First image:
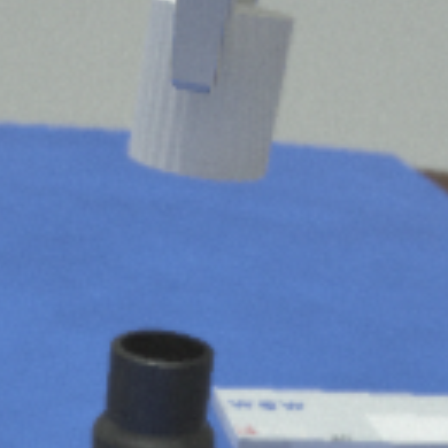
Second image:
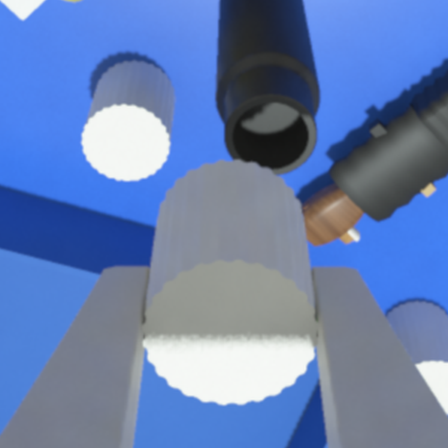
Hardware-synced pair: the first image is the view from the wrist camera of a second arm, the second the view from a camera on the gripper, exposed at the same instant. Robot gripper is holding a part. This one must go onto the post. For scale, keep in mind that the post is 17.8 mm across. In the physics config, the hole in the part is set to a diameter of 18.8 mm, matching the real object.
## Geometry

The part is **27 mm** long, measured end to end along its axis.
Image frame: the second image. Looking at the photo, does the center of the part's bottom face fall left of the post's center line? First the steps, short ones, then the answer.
Leading end at [230, 224], post at [270, 137]
Gap along the axis ≈ 30.5 mm
Pushed straight on, it lands at [231, 130]
Its miss has a component of 39.3 px left
Scale that way ≈ 5.29 px/mm
Offset = 39.3 / 5.29 = 7.4 mm
So: Yes
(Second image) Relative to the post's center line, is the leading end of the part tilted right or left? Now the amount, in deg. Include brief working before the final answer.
Leading end at [230, 224]
20 mm back along its center line: [230, 301]
If it were straight, that would be at [230, 308]
The difference has a component of 0.9 px right
At about 7.22 px/mm, that's 0.9 / 7.22 = 0.1 mm
Its tail end leans asin(0.1 / 20) = 0° that way
So: 0 degrees
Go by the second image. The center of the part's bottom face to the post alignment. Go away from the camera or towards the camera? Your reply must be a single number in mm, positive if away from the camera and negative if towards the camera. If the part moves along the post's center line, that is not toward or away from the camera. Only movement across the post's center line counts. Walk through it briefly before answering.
The second image: leading end at [230, 224], post at [270, 137]
The first image: leading end at [197, 163], post at [162, 346]
Let g be the gap along the axis, d the offset away from the second image's camera, and s the offset to the right in the second image
s ≈ -7.4 mm
In the second image it looks 13.3 mm out along the axis: 0.5 g + 0.87 d + 0.04 s = 13.3
In the first image it looks 31.1 mm out along the axis: 0.94 g + 0.04 d - 0.33 s = 31.1
Solving: g = 30.6 mm, d = -1.9 mm
So: 1.9
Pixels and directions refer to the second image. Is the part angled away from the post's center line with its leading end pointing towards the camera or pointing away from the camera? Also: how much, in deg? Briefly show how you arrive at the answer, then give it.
If it were straight, the part would be seen about 35° from end-on
It's seen about 32° from end-on
Its tail end leans 35 - 32 = 3° towards the camera, so its leading end points away from the camera
So: 3 degrees away
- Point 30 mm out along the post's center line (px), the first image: [180, 172]
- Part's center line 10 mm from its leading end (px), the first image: [206, 105]
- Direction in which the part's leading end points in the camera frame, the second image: [0.00, -0.37, 0.93]
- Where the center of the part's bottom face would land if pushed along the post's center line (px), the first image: [178, 334]
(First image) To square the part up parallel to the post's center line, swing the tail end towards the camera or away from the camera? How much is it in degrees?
1 degree away
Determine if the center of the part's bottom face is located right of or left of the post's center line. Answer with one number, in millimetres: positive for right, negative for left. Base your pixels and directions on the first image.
2.5
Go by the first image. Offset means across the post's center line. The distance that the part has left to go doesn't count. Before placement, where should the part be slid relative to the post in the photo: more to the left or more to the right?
It should be slid more to the left.
